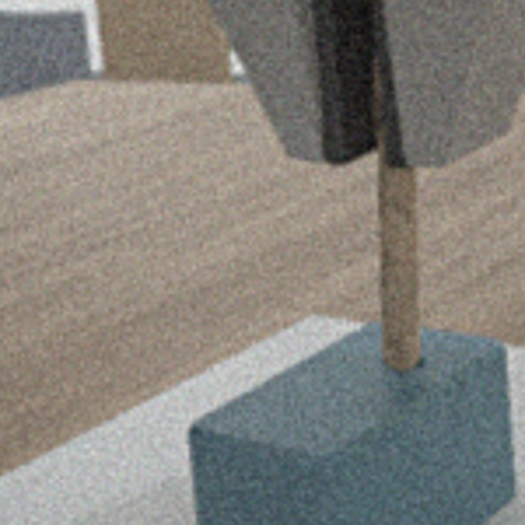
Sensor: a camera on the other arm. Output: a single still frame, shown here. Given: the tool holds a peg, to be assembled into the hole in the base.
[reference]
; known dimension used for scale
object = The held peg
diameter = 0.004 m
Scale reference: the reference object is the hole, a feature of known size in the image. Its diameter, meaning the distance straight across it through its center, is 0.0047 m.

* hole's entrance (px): (403, 362)
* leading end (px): (401, 370)
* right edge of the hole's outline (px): (425, 361)
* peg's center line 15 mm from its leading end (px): (398, 231)
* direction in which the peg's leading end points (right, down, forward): [0.03, 0.99, 0.11]
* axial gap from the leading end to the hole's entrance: 0.2 mm
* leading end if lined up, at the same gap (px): (403, 361)

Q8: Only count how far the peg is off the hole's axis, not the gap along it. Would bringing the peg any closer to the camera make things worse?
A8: Yes

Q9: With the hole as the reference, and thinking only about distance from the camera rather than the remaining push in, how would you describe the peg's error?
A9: Closer to the camera than the target

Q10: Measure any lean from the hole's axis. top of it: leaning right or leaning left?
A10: right

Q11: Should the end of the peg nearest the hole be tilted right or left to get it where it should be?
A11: right

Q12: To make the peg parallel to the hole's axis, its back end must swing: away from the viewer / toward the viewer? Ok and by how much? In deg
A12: 2° toward

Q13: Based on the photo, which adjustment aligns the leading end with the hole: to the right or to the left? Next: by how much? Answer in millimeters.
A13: 0.4 mm right
